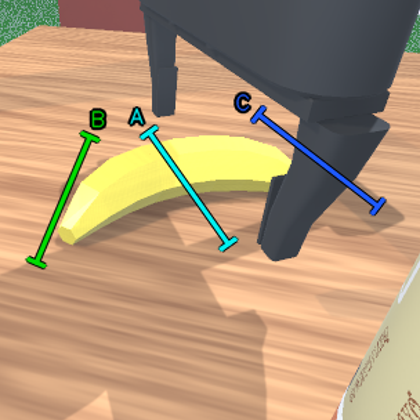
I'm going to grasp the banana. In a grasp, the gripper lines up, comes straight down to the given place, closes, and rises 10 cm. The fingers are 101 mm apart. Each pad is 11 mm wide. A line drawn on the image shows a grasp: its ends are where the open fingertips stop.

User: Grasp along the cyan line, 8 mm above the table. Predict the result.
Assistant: It's held firmly, and lifts cleanly.
